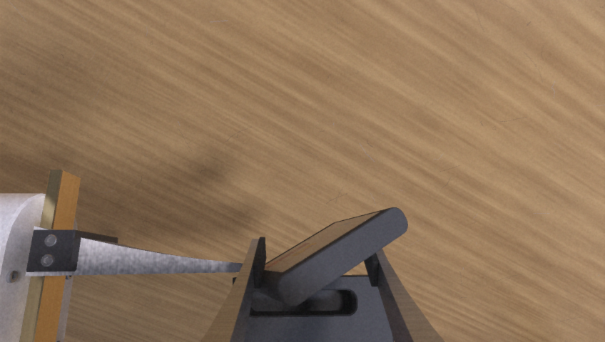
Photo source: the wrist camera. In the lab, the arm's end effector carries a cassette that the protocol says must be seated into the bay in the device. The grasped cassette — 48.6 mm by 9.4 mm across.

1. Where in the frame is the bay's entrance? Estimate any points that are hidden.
(300, 303)
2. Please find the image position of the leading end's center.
(300, 254)
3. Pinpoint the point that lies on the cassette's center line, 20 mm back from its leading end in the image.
(315, 254)
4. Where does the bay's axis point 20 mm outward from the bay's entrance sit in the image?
(299, 308)
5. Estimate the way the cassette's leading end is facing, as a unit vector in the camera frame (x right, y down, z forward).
[-0.30, 0.23, 0.93]
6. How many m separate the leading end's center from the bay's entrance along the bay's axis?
Hard to tell from nearly end-on: about 0.0020 to 0.0190 m. A look from the side would help.
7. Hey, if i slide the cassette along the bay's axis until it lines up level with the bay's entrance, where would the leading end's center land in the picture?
(300, 255)
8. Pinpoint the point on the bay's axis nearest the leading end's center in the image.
(299, 304)
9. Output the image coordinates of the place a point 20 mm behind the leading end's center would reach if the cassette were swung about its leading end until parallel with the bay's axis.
(299, 253)
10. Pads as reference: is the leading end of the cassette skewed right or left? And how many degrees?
left, 18°
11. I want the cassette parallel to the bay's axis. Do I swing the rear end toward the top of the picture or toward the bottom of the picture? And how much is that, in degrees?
up, 1°
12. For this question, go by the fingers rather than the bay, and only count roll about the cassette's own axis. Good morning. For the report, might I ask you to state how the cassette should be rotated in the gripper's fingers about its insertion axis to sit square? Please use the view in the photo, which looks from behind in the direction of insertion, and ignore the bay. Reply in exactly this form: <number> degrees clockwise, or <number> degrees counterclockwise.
29 degrees clockwise
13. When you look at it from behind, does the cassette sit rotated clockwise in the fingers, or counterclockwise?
counterclockwise
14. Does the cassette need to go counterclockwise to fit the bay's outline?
No
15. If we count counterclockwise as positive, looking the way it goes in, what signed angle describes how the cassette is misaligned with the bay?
29°
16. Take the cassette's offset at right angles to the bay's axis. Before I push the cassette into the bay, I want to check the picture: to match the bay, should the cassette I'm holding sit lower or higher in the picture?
lower
